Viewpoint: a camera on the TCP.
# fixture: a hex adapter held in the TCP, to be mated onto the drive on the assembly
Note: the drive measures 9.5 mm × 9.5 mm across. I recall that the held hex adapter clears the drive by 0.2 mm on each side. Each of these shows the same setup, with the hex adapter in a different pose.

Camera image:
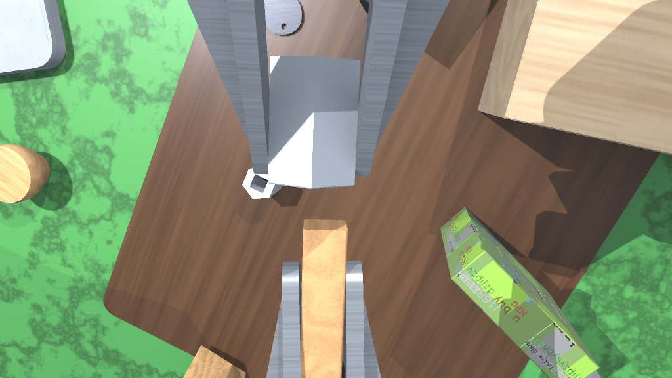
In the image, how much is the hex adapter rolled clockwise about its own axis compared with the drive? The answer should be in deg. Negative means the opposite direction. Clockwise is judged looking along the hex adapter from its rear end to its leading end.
0
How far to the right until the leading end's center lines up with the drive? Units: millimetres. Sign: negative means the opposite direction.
3
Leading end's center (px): (311,181)

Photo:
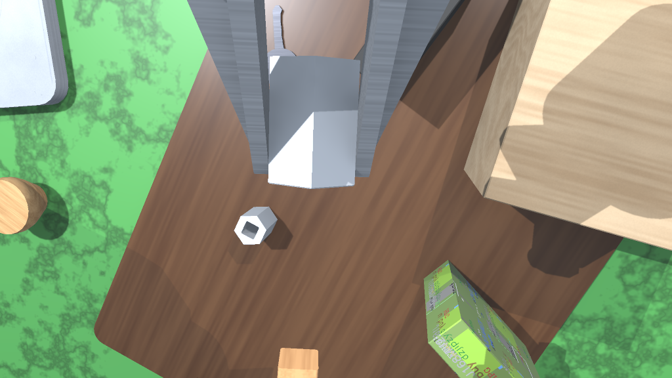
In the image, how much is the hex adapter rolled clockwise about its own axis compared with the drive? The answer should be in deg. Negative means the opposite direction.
0
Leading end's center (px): (311,181)

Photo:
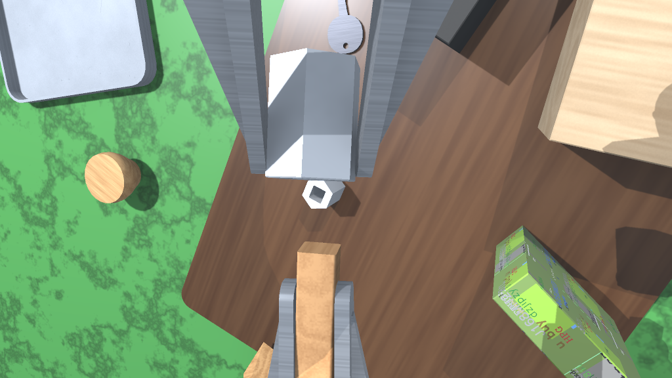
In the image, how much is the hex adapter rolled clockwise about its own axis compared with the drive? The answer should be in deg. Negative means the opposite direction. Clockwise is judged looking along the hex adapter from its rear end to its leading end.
1
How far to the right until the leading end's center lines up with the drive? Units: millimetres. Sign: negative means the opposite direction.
3
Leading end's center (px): (311,179)

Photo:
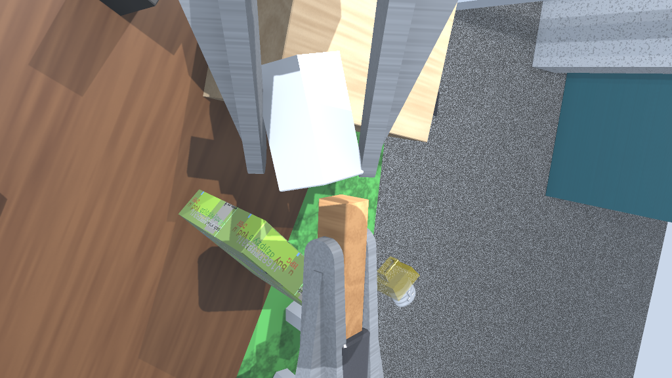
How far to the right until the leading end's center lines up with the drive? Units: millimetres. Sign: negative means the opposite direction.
6
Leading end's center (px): (320,180)

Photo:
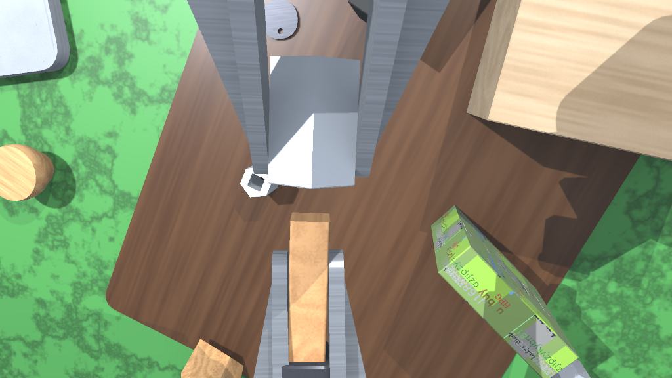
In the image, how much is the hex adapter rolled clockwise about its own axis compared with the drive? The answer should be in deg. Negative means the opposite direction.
0
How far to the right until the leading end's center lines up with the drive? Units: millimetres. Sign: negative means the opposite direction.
0
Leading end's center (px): (311,181)

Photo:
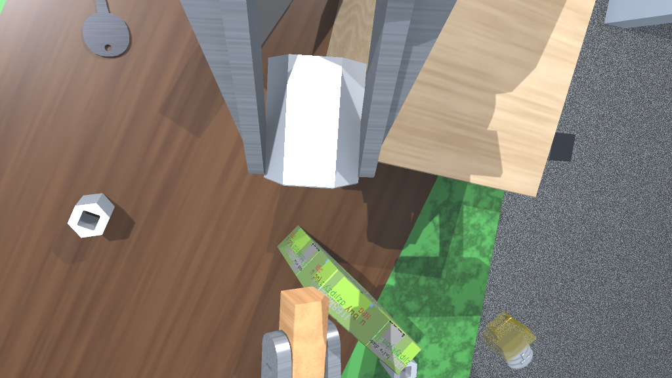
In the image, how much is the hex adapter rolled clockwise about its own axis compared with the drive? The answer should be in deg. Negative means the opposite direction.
0
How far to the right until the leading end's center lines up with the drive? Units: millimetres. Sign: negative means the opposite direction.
0
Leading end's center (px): (310,180)

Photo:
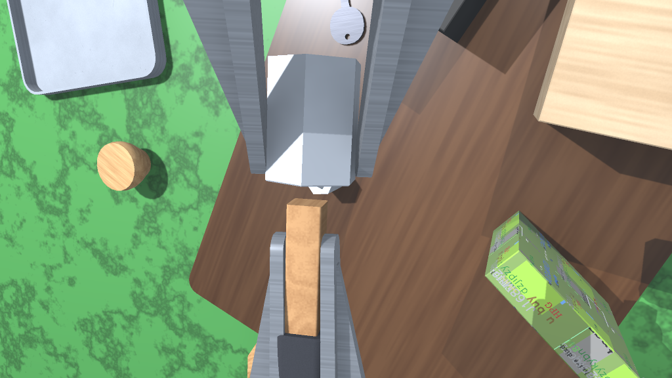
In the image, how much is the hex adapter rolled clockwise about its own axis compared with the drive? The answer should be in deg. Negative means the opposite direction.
0
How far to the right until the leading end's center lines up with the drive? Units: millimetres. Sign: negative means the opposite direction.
-1
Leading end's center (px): (311,180)

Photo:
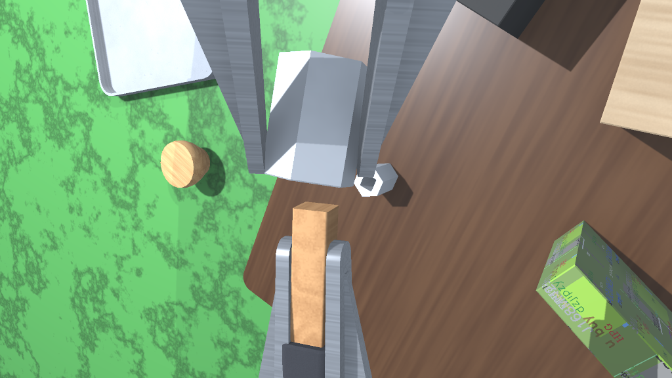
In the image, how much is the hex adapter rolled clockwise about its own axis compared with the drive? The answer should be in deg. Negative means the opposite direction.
-1
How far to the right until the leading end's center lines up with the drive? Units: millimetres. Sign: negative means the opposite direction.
2
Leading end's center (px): (308,180)
